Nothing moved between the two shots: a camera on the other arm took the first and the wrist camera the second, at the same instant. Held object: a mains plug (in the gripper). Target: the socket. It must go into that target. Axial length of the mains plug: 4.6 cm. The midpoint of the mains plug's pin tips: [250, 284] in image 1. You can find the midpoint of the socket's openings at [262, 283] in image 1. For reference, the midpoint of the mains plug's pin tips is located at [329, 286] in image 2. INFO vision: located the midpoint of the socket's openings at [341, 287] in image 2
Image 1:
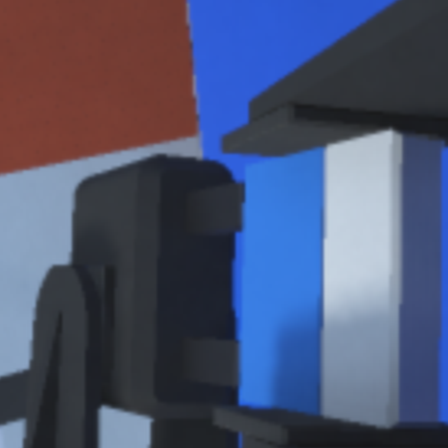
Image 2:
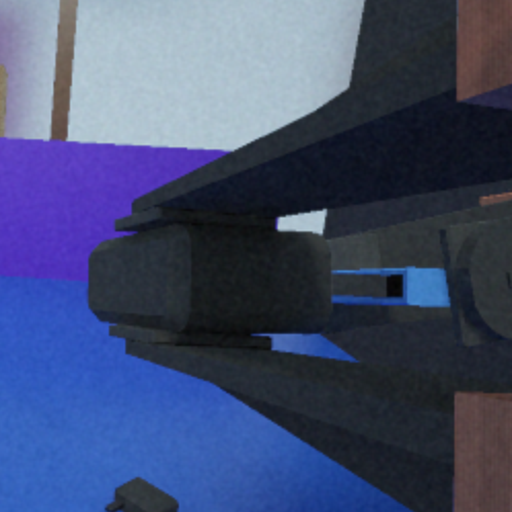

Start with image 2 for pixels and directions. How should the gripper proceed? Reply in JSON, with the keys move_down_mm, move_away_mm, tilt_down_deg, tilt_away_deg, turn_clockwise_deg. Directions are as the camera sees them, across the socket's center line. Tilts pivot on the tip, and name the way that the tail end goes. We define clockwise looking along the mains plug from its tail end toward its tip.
{"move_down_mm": 0.0, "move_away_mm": 0.0, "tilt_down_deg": 0, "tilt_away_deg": 0, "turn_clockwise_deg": 0}
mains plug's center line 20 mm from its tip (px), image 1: [179, 286]
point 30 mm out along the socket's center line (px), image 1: [158, 286]
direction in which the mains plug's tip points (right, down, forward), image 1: [0.37, -0.06, -0.93]
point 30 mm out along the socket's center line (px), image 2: [211, 282]
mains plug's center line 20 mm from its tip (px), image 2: [244, 283]
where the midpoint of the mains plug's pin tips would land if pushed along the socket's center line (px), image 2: [341, 287]
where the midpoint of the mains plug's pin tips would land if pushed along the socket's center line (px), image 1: [262, 283]

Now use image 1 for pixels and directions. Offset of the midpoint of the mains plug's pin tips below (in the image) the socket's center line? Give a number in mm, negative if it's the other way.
0.0
